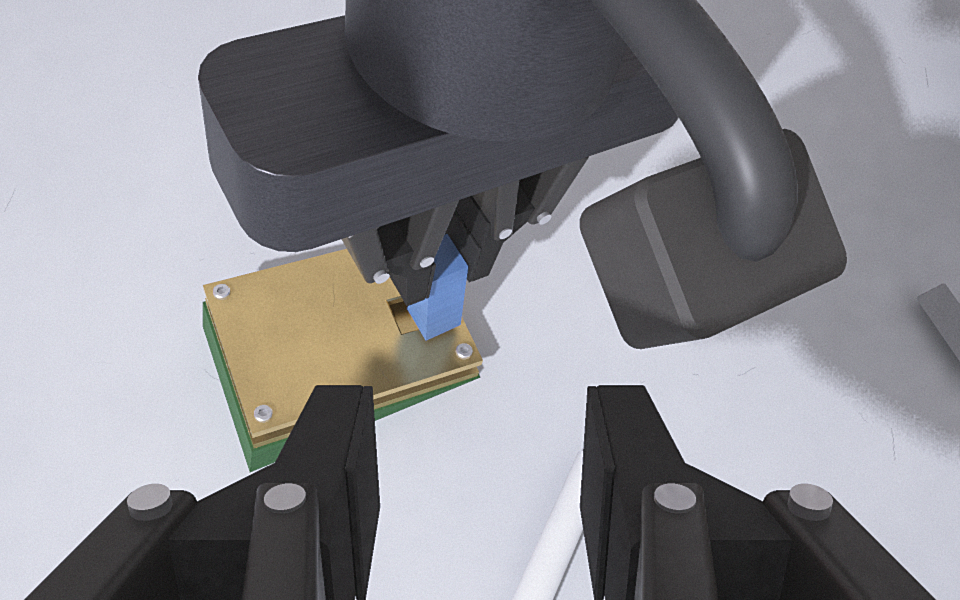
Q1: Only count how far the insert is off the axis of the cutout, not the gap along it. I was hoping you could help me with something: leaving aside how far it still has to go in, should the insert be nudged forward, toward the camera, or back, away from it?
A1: back
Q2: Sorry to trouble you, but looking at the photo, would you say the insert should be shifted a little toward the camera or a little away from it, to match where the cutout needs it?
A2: away
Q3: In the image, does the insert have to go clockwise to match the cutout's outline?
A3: Yes.
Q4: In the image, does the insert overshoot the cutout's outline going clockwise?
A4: No.
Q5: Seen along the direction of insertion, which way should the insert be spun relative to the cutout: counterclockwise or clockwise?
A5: It should be spun clockwise.
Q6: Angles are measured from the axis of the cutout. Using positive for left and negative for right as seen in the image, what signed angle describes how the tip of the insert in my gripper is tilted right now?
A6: -5°
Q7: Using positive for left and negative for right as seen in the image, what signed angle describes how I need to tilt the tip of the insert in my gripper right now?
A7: 5°
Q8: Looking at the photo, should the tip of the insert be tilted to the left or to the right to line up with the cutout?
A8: To the left.
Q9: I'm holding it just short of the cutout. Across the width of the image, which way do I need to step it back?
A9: To the left.
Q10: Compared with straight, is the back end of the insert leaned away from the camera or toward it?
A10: Toward the camera
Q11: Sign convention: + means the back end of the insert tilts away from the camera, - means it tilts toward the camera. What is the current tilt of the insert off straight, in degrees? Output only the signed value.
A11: -3
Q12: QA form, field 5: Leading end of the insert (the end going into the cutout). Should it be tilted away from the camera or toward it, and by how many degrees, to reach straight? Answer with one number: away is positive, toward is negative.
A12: -3°
